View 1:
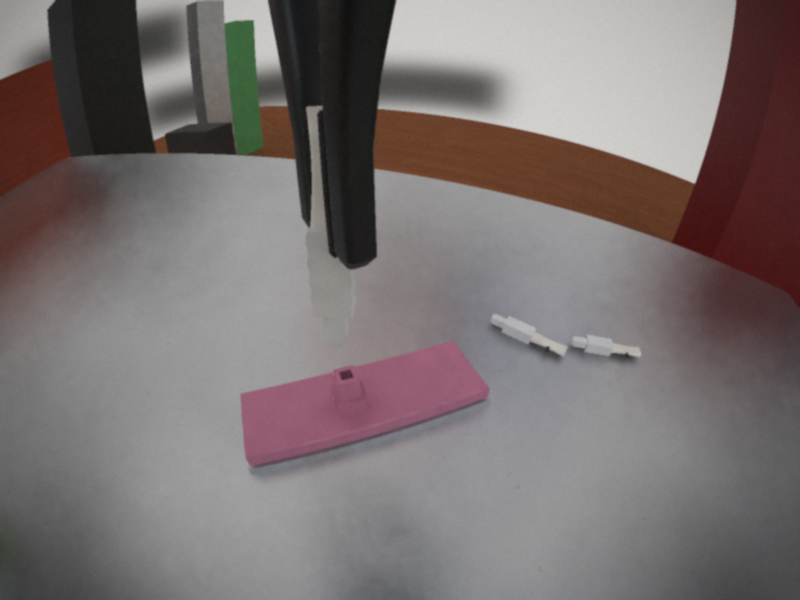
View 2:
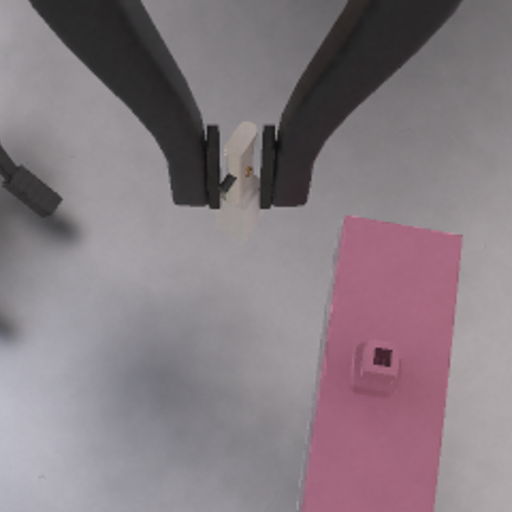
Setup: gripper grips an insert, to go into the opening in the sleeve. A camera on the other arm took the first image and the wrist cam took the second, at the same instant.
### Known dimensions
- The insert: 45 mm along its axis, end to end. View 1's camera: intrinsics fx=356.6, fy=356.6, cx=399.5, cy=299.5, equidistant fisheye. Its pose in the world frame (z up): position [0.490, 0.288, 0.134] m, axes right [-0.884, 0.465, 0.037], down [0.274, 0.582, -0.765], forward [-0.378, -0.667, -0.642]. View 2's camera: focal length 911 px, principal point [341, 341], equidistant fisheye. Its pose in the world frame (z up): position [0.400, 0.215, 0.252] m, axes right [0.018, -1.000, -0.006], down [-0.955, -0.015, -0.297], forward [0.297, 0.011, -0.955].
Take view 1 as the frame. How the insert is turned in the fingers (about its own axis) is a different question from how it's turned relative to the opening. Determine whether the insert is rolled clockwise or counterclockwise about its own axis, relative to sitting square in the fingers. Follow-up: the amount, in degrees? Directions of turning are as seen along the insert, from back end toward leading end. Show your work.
Across its leading end, its midline runs from [331, 341] to [343, 342]
Square in the fingers, that would run from [331, 344] to [343, 340]
So it's rolled about 31° clockwise
Answer: 31 deg clockwise

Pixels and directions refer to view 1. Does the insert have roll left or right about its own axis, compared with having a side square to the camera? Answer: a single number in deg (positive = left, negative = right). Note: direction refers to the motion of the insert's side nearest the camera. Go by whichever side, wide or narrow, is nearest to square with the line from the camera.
+11

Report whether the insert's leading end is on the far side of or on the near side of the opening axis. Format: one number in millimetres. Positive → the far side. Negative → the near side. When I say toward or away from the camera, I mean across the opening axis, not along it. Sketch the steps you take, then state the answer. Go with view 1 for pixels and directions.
View 1: leading end at [337, 342], opening at [346, 374]
View 2: leading end at [239, 234], opening at [382, 357]
Let g be the gap along the axis, d the offset away from view 1's camera, and s the offset to the right in view 1
s ≈ -1.0 mm
In view 1 it looks 6.9 mm out along the axis: 0.7 g + 0.71 d = 6.9
In view 2 it looks -38.3 mm across the axis (right is positive): 0.97 d + 0.23 s = -38.3
Solving: g = 49.7 mm, d = -39.2 mm
Answer: -39.2

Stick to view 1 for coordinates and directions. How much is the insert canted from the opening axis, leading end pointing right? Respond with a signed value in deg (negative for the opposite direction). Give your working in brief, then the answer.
Leading end at [337, 342]
10 mm back along its center line: [334, 301]
If it were straight, that would be at [331, 302]
The difference has a component of 2.8 px right
At about 5.25 px/mm, that's 2.8 / 5.25 = 0.5 mm
Its back end leans asin(0.5 / 10) = 3° that way, so its leading end points left
Answer: -3

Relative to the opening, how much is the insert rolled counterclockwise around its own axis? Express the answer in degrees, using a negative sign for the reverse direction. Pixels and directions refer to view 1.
-21

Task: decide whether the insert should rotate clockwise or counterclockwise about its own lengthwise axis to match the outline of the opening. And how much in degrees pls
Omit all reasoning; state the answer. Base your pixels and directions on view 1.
21 deg counterclockwise

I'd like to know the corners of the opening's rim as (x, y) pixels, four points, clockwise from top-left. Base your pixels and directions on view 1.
[338, 372], [350, 369], [353, 377], [341, 380]

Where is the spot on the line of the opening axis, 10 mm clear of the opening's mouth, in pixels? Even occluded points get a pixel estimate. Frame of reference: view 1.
[343, 355]

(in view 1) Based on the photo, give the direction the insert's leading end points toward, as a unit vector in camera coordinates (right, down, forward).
[-0.04, 0.85, 0.53]

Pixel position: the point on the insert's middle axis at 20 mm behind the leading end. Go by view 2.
[240, 197]

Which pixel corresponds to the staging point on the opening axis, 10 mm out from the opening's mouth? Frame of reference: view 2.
[389, 346]

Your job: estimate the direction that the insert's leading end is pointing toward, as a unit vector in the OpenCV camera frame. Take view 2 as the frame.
[-0.11, 0.23, 0.97]

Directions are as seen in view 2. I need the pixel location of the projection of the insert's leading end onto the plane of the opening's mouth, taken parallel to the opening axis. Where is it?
[239, 308]

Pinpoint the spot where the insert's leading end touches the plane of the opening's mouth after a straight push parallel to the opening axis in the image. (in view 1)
[358, 463]

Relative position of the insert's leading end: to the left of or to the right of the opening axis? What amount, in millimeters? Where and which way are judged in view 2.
39.0 mm left
